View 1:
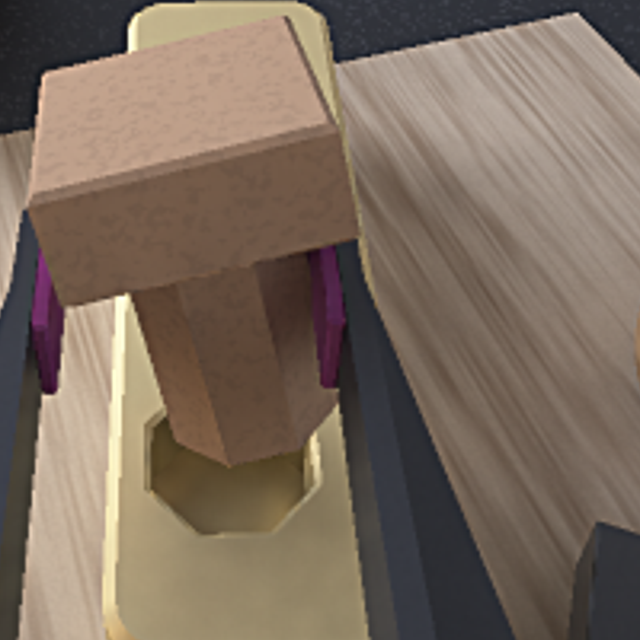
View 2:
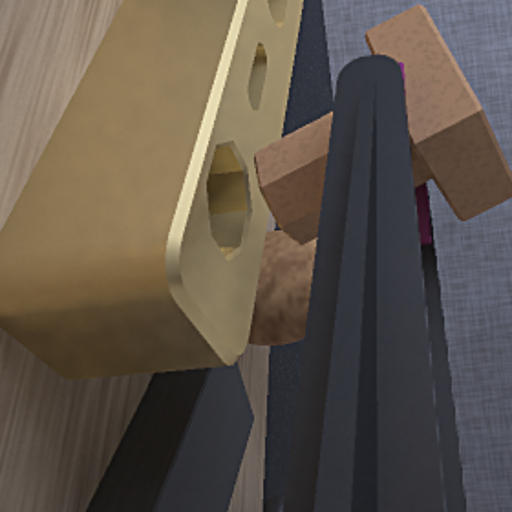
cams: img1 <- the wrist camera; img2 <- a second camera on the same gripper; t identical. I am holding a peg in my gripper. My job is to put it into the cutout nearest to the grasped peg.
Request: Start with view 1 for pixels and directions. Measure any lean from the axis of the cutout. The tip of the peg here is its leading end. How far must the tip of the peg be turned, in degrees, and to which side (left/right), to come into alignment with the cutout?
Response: 14 degrees, left
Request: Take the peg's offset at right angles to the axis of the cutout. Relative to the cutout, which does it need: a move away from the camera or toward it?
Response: toward
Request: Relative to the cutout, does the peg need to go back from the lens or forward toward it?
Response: Forward toward the lens, 2 mm.
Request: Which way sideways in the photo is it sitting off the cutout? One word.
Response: right
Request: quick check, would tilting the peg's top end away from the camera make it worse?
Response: yes
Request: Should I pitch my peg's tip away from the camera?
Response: Yes.
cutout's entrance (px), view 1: (231, 452)
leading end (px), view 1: (254, 403)
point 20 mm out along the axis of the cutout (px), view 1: (233, 377)
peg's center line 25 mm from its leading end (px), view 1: (217, 267)
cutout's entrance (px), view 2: (231, 198)
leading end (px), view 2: (279, 196)
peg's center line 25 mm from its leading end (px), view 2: (370, 149)
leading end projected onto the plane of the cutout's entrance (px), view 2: (236, 201)
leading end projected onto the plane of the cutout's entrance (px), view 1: (252, 443)
